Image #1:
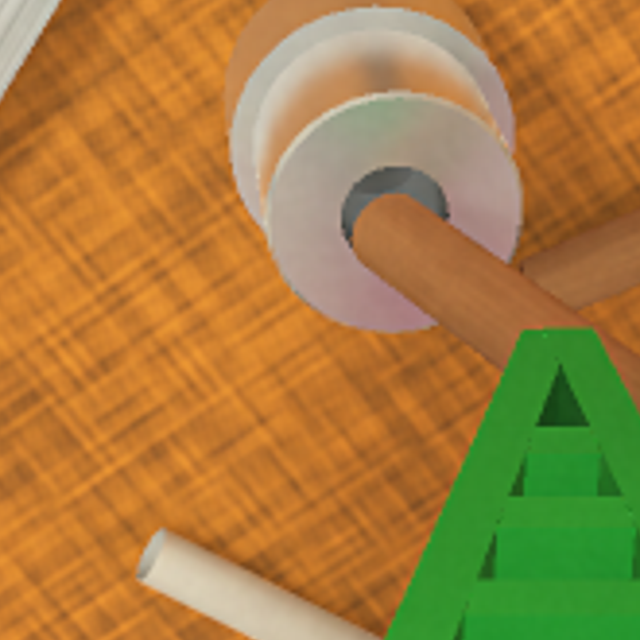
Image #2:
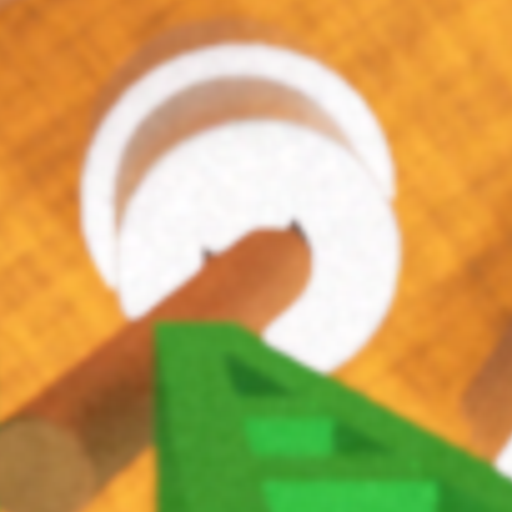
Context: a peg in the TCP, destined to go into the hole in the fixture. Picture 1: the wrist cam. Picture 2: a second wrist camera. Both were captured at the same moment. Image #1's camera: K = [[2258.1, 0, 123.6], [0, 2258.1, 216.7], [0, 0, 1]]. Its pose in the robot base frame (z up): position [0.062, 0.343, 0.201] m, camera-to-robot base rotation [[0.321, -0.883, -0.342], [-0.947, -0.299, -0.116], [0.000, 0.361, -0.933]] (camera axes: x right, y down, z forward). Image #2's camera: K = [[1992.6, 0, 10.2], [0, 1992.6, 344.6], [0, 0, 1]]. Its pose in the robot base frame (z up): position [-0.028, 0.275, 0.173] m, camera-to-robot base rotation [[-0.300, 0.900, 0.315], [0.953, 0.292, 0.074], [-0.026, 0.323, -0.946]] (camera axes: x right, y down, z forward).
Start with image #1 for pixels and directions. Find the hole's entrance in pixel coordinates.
(394,216)
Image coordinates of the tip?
(386,230)
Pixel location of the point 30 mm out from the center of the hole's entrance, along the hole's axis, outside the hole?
(444,375)
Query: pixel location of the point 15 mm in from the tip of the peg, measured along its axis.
(484,302)
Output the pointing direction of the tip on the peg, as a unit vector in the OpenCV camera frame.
[-0.38, -0.35, 0.86]
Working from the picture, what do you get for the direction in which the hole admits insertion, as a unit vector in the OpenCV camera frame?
[0.00, -0.36, 0.93]
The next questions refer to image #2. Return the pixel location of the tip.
(272,265)
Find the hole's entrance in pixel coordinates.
(256,259)
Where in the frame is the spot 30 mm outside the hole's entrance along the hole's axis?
(302,403)
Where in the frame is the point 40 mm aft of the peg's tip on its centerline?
(58,452)
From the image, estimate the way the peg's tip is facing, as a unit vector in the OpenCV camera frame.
[0.41, -0.29, 0.87]
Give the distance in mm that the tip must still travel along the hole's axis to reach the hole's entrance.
2 mm
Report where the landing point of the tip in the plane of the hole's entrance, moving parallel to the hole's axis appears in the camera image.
(269,256)
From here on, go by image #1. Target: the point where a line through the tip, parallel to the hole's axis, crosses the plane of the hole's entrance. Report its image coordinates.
(383,219)
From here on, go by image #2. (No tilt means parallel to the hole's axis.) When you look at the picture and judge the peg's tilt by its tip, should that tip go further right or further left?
The tip should go further left.
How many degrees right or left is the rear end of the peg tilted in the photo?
21° left.
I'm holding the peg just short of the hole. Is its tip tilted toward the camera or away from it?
Away from the camera.
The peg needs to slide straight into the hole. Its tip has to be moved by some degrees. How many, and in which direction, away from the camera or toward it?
8 degrees, toward the camera.
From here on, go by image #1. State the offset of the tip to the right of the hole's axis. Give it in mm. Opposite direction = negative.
-1
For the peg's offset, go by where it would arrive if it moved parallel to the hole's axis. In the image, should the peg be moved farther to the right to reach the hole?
Yes
